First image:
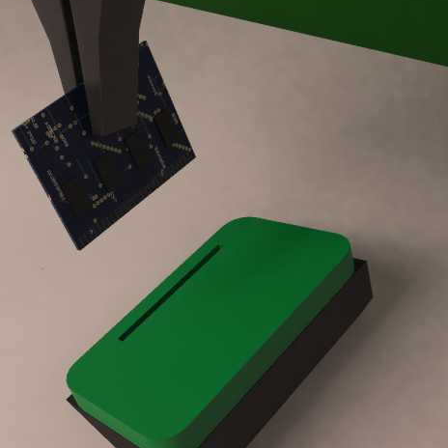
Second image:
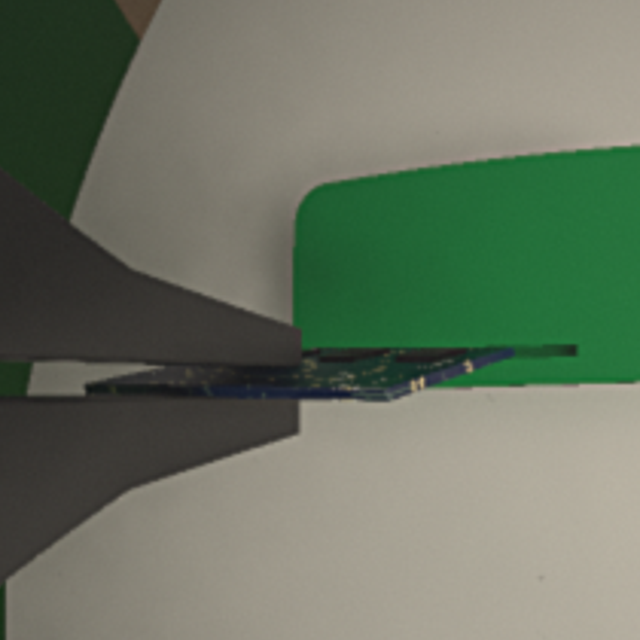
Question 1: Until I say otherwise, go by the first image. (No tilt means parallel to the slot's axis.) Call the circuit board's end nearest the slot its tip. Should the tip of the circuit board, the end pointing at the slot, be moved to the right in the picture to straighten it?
No

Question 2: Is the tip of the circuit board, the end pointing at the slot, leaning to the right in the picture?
Yes

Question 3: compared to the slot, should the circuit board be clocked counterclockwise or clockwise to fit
counterclockwise

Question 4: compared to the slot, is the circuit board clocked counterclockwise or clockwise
clockwise

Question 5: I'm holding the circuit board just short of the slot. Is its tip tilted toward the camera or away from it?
Toward the camera.

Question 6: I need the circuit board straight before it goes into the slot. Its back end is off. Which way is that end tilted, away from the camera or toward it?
Away from the camera.

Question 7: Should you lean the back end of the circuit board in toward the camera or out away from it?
toward
